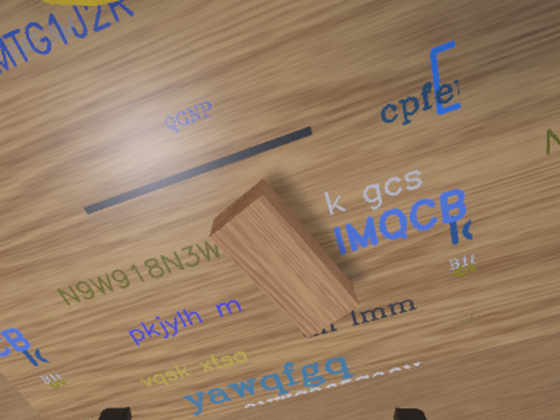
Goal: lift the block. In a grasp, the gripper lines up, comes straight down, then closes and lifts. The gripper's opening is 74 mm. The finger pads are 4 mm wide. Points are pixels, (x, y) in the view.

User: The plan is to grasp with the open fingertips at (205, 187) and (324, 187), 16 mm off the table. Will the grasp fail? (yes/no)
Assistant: yes
